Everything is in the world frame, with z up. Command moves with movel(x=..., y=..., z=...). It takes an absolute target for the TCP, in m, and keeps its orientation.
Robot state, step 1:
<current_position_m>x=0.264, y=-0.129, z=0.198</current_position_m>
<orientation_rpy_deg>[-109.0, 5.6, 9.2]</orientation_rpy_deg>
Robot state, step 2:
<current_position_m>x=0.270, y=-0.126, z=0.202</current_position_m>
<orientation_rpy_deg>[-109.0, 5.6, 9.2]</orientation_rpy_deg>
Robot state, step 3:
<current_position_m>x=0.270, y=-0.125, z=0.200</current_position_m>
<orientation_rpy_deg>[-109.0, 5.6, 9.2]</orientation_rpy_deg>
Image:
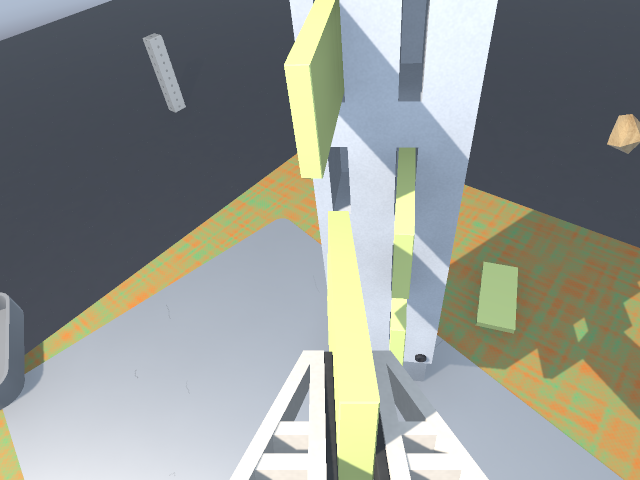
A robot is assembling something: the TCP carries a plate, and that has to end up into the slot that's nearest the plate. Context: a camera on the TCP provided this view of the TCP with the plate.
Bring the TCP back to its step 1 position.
movel(x=0.264, y=-0.129, z=0.198)
